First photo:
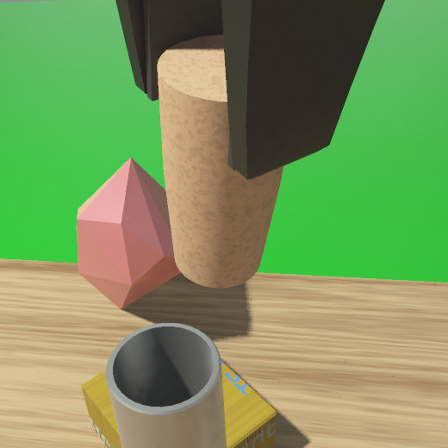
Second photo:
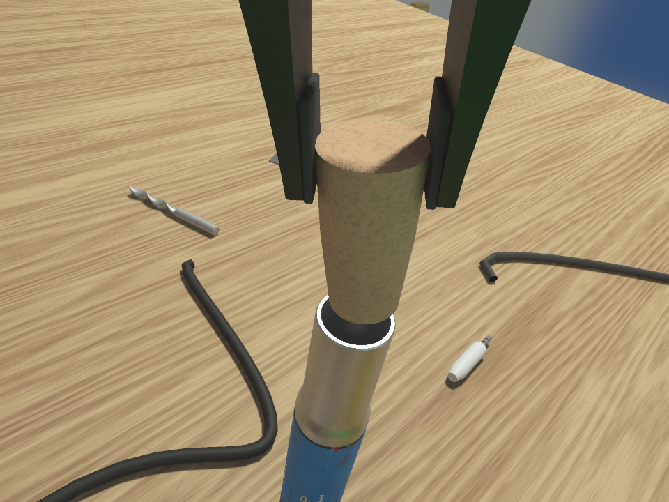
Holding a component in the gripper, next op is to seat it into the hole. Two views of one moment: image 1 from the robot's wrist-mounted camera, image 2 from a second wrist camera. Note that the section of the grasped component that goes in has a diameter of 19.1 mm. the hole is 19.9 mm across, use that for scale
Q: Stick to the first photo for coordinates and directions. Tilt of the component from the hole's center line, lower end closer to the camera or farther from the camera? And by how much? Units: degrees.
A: farther, 7 degrees
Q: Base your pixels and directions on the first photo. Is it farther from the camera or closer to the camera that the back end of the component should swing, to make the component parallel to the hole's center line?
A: farther
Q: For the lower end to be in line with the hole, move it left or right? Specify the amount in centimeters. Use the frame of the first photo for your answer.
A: left, 1.24 cm
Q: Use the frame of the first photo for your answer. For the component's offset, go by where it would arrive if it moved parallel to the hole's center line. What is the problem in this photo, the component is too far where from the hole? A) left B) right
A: B
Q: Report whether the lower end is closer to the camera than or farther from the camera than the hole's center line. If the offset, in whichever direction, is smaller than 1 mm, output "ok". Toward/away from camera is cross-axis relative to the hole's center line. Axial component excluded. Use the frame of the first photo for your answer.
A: farther
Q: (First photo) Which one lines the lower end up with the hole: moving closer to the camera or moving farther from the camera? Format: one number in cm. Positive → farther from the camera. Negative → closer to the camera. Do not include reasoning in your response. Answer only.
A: -0.55
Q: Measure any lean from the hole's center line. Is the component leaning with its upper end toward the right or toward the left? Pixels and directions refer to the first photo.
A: Its upper end is leaning toward the right.
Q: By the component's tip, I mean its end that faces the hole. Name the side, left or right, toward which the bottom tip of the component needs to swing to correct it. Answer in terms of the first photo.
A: right
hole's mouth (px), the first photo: [163, 363]
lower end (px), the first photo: [217, 255]
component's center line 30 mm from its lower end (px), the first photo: [225, 115]
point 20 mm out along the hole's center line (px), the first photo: [151, 287]
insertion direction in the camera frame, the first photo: [0.08, 0.83, 0.55]
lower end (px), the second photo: [363, 297]
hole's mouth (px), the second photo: [356, 316]
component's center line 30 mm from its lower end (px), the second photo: [370, 184]
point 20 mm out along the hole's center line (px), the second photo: [369, 263]
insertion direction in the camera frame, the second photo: [-0.14, 0.76, 0.64]
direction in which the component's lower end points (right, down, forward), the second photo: [0.00, 0.77, 0.64]
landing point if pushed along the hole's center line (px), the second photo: [348, 355]
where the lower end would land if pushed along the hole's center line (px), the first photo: [222, 336]
